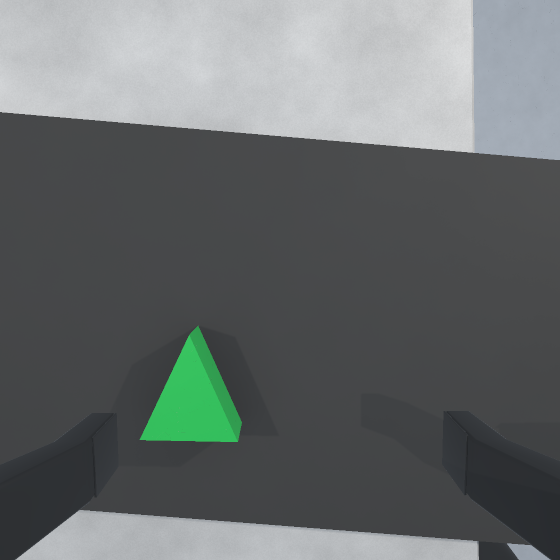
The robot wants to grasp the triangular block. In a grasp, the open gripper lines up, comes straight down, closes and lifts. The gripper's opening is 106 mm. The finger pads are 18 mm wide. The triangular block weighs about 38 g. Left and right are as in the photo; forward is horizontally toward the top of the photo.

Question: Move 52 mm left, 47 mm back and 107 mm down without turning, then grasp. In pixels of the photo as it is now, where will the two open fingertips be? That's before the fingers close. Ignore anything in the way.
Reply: (94, 437) and (281, 436)

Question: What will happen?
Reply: It's held firmly, and lifts cleanly.
